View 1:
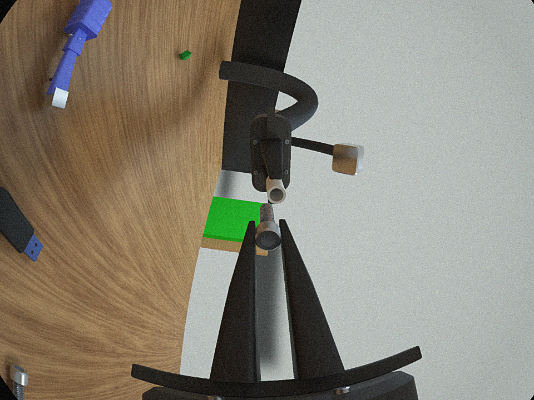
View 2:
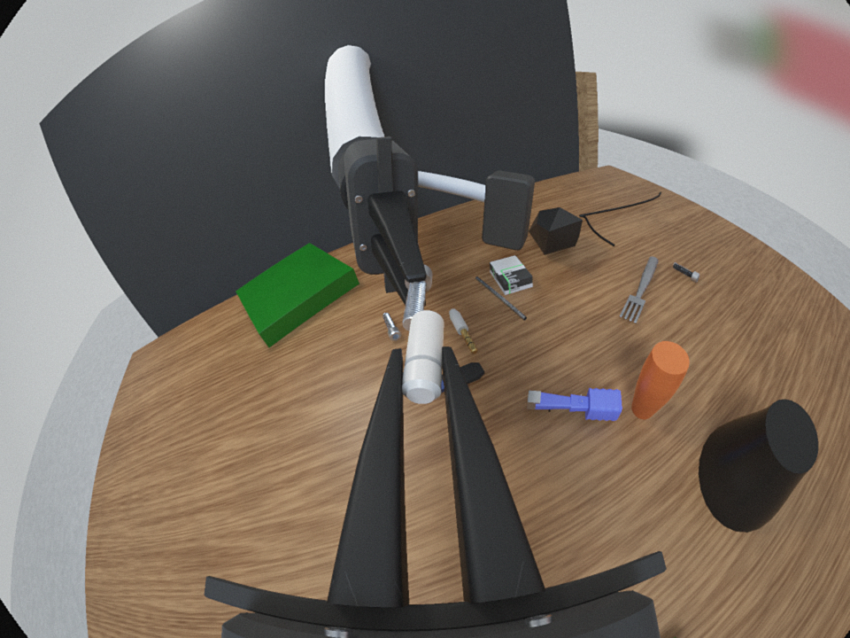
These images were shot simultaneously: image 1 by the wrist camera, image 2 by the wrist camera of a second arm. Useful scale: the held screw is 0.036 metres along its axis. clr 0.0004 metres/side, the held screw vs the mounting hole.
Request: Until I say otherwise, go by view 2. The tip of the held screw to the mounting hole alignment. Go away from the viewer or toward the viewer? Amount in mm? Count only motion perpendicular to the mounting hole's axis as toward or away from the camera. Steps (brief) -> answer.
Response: View 2: tip at (412, 325), mounting hole at (427, 323)
View 1: tip at (266, 208), mounting hole at (276, 195)
Let g be the gap along the axis, d the offset away from view 2's camera, and s the offset to the right in view 2
s ≈ -5.7 mm
In view 2 it looks -1.3 mm out along the axis: 0.68 g - 0.73 d - 0.03 s = -1.3
In view 1 it looks -7.7 mm across the axis (right is positive): -1.0 d + 0.06 s = -7.7
Solving: g = 5.7 mm, d = 7.4 mm
So: toward, 7.4 mm
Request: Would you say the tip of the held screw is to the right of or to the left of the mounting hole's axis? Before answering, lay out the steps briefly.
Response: Tip at (412, 325), mounting hole at (427, 323)
Gap along the axis ≈ 5.7 mm
Pushed straight in, it lands at (410, 335)
Its miss has a component of 15.3 px to the left
Scale that way ≈ 2.7 px/mm
Offset = 15.3 / 2.7 = 5.7 mm
So: left
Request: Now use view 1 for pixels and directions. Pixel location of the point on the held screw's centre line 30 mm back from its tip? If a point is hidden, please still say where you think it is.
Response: (267, 233)
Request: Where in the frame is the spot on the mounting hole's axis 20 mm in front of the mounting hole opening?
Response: (279, 207)
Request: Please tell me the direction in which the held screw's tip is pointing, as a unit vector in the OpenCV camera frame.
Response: [-0.06, -0.37, 0.93]
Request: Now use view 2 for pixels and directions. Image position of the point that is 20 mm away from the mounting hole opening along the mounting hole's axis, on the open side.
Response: (430, 290)
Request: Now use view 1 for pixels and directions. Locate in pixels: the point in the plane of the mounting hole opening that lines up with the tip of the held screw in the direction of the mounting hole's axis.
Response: (266, 204)
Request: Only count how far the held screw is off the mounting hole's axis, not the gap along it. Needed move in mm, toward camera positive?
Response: 5.8 mm
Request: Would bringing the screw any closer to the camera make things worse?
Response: No
